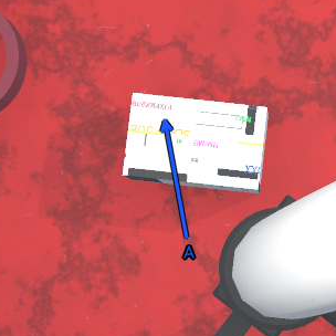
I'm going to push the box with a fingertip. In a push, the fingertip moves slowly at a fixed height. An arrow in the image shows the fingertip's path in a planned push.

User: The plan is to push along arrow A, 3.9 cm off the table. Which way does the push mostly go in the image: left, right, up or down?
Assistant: up

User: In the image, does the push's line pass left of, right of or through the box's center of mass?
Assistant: Left of it

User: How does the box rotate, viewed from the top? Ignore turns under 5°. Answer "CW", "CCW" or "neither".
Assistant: CW
